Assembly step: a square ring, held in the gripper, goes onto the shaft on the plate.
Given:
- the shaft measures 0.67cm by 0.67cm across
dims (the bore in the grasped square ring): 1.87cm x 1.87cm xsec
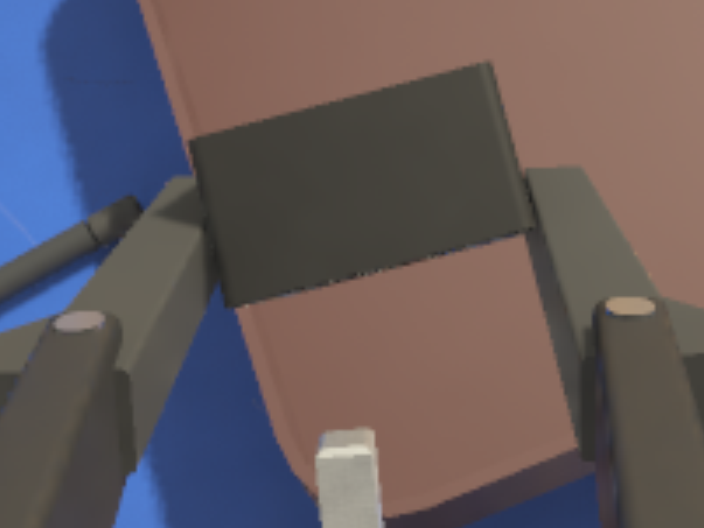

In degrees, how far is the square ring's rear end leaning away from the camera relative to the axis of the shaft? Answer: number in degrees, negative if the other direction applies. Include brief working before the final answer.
If it were straight, the square ring would be seen about 75° from end-on
It's seen about 91° from end-on
Its rear end leans 91 - 75 = 16° farther from the camera, so its leading end points closer to the camera
=> +16
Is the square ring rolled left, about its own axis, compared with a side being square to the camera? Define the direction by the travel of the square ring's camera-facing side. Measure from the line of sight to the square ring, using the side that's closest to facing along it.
yes
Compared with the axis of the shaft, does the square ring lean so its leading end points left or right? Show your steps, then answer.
Leading end at (391, 268)
20 mm back along its center line: (355, 123)
If it were straight, that would be at (377, 119)
The difference has a component of 22.1 px left
At about 7.53 px/mm, that's 22.1 / 7.53 = 2.9 mm
Its rear end leans asin(2.9 / 20) = 8° that way, so its leading end points right
=> right
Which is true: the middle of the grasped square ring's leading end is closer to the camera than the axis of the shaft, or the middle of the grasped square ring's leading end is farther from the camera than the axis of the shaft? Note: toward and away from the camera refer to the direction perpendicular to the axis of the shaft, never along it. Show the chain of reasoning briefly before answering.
Leading end at (391, 268), shaft at (344, 438)
Gap along the axis ≈ 16.1 mm
Pushed straight on, it lands at (402, 385)
Its miss has a component of 46.3 px farther from the camera
Scale that way ≈ 2.95 px/mm
Offset = 46.3 / 2.95 = 15.7 mm
=> farther
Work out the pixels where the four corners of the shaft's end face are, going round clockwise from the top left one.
(325, 431), (366, 428), (364, 445), (321, 448)
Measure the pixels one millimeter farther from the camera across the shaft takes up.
3.3
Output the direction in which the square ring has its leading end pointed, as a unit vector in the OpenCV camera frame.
[0.25, 0.95, -0.17]
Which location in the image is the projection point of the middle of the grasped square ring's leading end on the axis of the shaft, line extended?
(331, 309)
